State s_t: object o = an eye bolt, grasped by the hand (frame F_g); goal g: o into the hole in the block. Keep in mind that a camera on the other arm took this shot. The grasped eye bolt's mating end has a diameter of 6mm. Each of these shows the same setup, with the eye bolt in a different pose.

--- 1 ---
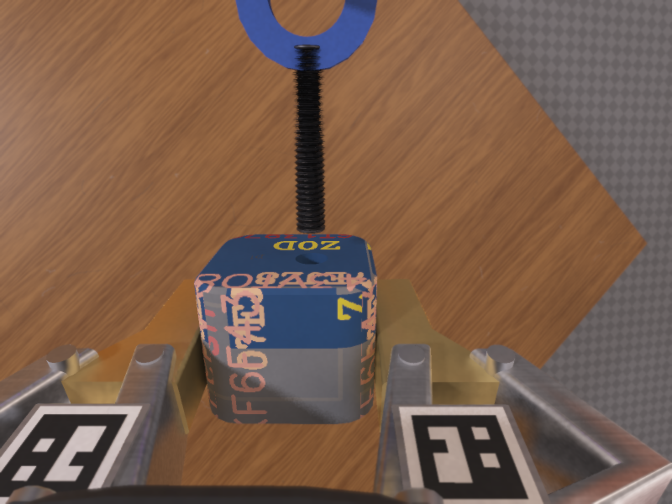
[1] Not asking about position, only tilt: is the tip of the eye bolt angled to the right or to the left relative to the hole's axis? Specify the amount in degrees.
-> 0.5 deg left
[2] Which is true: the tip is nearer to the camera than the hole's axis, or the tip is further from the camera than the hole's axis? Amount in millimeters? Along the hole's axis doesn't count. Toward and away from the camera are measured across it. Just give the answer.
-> 0.2 mm nearer
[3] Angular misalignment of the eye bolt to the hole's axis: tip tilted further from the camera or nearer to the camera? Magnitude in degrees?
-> 0.0 deg
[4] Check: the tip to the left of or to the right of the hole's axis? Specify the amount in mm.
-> 0.0 mm
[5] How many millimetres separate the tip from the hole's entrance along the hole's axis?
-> 6.3 mm

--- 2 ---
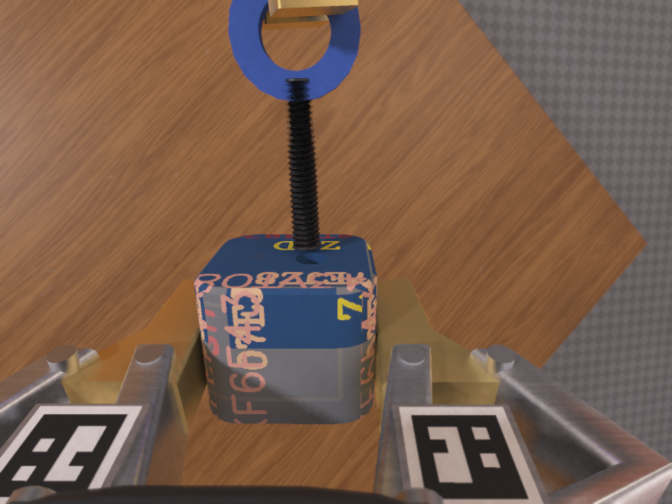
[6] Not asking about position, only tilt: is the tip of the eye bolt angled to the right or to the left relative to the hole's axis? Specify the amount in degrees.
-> 1.2 deg right
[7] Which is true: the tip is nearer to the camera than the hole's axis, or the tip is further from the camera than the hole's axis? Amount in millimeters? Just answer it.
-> 4.0 mm further
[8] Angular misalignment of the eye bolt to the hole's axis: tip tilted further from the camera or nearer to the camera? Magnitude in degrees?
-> 1.0 deg nearer
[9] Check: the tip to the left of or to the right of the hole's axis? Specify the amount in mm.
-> 1.0 mm left
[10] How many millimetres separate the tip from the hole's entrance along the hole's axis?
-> 1.2 mm

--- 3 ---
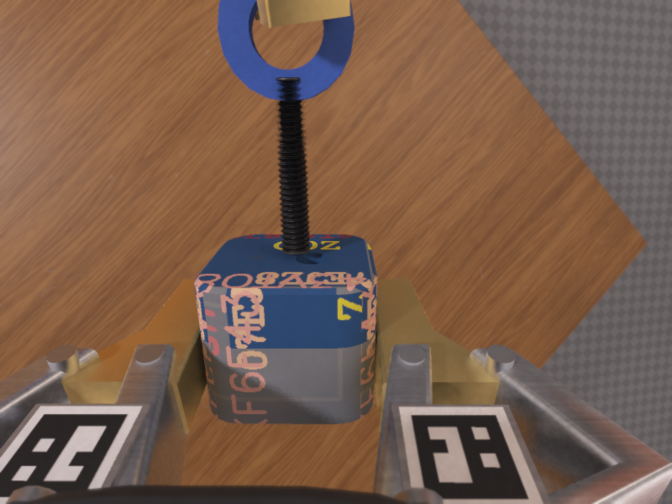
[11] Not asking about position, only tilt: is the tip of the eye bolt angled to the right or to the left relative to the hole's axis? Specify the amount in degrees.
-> 0.1 deg right
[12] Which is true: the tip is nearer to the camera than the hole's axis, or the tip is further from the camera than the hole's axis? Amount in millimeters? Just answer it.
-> 1.4 mm further
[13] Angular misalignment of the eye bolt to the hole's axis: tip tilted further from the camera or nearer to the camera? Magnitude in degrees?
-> 1.3 deg nearer
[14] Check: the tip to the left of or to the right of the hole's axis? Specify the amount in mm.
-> 3.2 mm left
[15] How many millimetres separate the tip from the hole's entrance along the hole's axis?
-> 1.2 mm

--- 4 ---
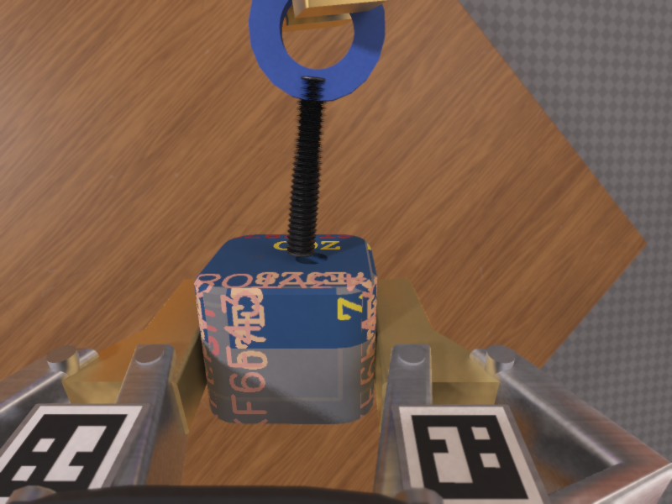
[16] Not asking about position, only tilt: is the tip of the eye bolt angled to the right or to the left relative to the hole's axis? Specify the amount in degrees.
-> 6.1 deg left
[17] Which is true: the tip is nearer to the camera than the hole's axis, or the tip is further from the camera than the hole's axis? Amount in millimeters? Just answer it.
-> 0.5 mm nearer
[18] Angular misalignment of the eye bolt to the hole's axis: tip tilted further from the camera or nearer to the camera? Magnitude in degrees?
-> 3.3 deg nearer
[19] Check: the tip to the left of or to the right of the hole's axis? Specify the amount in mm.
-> 2.3 mm left
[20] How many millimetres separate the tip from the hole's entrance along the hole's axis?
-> 1.4 mm
